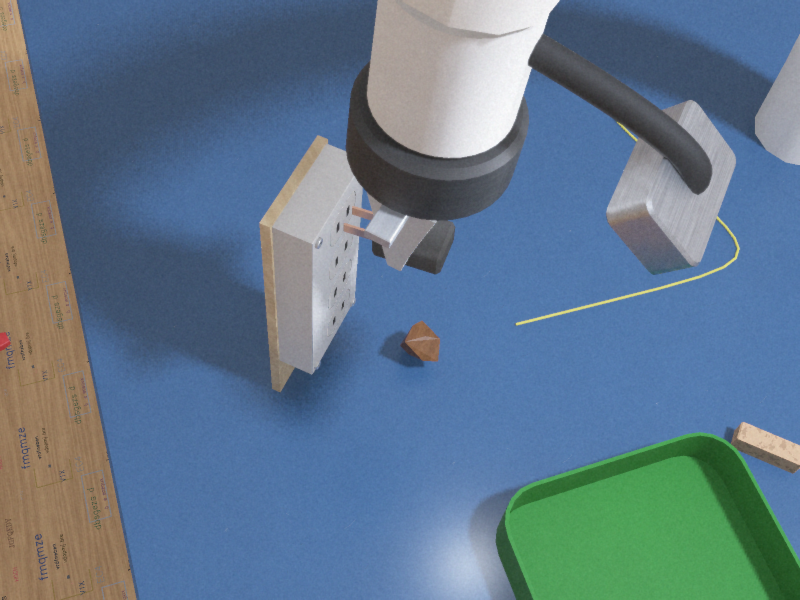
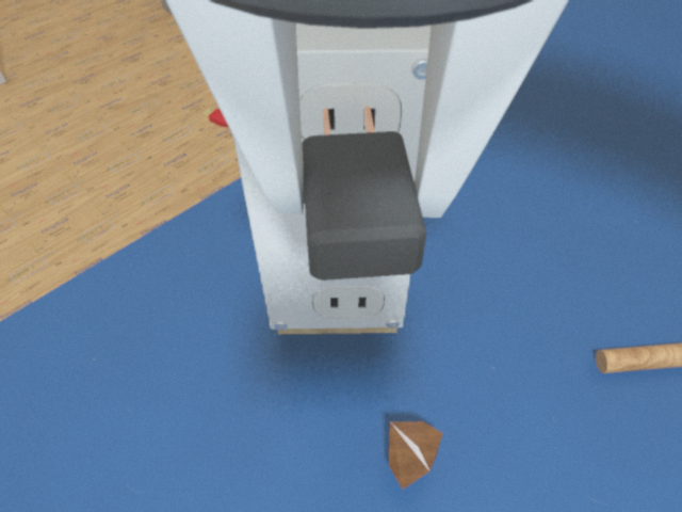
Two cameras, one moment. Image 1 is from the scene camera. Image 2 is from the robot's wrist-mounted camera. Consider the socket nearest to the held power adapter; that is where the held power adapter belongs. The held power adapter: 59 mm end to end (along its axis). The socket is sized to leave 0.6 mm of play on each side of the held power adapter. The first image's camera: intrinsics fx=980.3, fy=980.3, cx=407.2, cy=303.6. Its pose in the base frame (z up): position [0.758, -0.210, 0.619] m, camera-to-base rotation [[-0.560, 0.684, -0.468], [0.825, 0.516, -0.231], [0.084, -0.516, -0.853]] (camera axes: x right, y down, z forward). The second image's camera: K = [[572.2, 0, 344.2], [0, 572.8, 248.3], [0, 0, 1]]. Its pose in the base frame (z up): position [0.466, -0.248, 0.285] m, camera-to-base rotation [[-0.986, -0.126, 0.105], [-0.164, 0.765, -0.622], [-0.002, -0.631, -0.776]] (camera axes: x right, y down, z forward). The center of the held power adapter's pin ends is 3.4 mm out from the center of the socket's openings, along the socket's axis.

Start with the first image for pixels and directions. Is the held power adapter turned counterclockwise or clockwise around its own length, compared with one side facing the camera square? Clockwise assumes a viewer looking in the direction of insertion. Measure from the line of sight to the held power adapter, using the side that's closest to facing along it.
clockwise
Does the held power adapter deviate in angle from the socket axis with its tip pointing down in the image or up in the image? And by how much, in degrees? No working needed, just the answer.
down, 5 degrees
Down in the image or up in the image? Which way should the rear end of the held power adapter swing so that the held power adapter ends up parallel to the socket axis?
down
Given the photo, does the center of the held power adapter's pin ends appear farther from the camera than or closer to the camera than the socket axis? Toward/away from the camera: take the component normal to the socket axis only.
closer
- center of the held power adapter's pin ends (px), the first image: (347, 218)
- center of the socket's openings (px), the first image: (343, 219)
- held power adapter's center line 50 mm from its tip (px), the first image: (432, 244)
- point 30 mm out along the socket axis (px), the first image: (391, 239)
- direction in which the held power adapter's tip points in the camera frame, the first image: [-0.94, -0.30, 0.15]
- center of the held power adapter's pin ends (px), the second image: (346, 115)
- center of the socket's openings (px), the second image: (349, 119)
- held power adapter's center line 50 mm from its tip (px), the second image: (363, 233)
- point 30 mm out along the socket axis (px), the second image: (351, 186)
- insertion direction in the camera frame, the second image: [-0.01, -0.78, 0.63]
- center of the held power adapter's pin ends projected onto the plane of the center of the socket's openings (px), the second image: (346, 108)
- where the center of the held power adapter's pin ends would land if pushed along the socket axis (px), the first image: (342, 216)
